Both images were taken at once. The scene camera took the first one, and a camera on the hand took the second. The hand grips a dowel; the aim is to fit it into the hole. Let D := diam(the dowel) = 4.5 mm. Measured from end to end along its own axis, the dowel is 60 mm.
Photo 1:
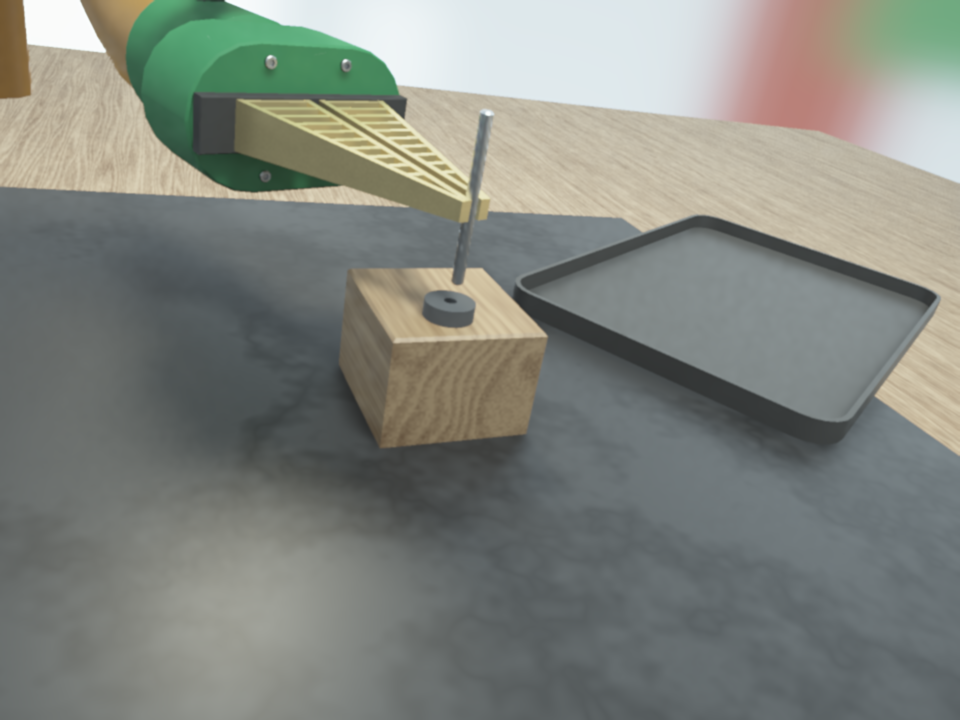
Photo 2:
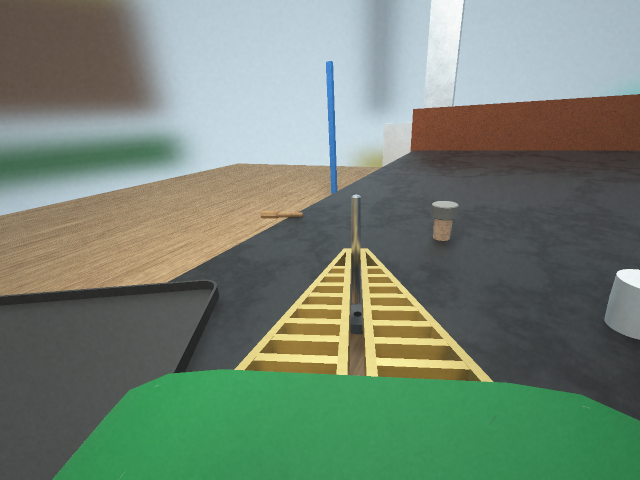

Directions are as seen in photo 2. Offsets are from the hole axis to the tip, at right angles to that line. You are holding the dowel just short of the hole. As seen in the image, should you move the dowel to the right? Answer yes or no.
Yes
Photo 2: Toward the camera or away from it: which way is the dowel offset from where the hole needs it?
Away
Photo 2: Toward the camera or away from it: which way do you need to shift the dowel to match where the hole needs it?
Toward
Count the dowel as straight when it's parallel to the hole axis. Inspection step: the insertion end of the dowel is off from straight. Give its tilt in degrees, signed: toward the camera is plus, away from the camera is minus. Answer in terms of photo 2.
2°
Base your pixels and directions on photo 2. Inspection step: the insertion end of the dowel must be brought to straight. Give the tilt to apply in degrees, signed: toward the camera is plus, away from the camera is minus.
-2°
